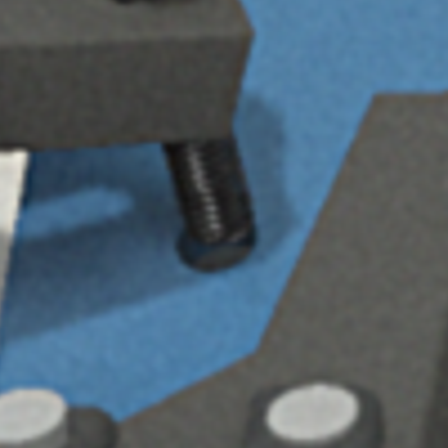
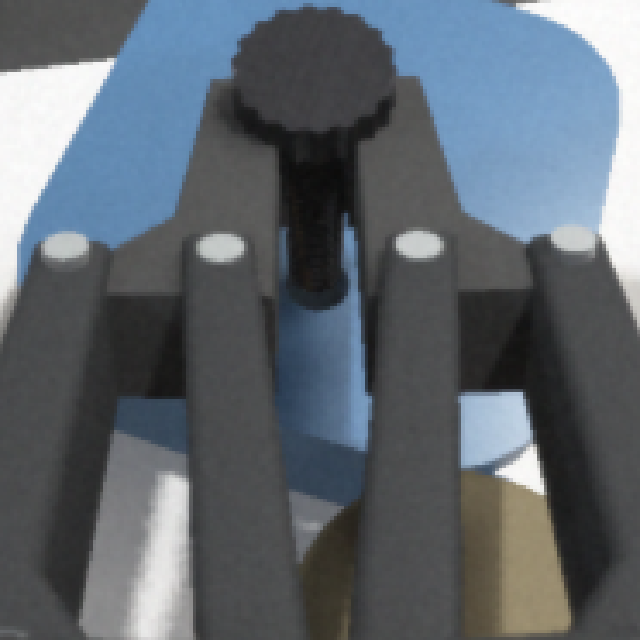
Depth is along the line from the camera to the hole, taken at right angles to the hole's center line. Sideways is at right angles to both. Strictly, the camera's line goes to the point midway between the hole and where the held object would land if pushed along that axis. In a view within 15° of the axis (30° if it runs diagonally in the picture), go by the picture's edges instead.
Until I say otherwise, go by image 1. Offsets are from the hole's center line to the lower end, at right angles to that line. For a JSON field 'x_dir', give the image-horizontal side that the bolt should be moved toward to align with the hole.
left
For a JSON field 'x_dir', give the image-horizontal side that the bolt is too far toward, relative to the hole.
right
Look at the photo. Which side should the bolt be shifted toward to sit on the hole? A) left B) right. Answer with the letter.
A
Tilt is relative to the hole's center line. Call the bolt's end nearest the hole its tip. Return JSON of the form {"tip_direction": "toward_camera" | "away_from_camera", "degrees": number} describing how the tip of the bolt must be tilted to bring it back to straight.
{"tip_direction": "away_from_camera", "degrees": 4.2}
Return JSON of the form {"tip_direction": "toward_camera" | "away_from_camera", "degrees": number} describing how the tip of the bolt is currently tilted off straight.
{"tip_direction": "toward_camera", "degrees": 4.2}
